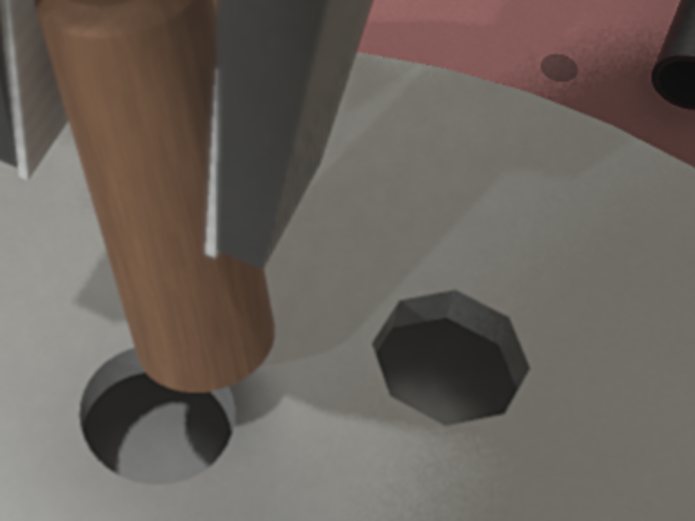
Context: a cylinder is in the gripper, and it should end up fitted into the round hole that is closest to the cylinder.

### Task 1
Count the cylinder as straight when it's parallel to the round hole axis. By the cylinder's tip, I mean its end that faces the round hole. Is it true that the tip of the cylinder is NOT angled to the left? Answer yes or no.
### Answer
yes
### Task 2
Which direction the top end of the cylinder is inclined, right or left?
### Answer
It is inclined to the left.
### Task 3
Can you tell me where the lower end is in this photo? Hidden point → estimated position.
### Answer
(207, 347)
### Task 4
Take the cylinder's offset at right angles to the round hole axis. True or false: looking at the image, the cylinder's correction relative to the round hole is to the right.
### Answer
False
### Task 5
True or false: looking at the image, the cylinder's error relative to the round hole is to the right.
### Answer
True
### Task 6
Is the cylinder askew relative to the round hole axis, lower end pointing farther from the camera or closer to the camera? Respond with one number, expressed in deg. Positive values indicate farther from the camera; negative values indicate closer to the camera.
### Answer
-10
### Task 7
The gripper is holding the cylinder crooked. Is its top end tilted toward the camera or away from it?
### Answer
away
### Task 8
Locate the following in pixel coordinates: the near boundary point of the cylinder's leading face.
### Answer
(204, 389)
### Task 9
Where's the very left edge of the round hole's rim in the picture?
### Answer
(79, 409)
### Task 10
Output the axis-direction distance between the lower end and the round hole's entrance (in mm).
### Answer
5.3
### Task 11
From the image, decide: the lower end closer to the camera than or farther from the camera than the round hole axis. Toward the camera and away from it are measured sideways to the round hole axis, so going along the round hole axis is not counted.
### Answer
Farther
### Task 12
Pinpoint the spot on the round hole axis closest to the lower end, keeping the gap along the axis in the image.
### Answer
(157, 388)
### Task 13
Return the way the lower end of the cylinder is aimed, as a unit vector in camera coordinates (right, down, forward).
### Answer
[0.18, 0.72, 0.67]
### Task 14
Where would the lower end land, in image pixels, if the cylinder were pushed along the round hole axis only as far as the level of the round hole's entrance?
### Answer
(205, 372)
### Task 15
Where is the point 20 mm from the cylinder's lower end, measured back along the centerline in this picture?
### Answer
(174, 210)
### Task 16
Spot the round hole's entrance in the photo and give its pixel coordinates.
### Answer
(157, 412)
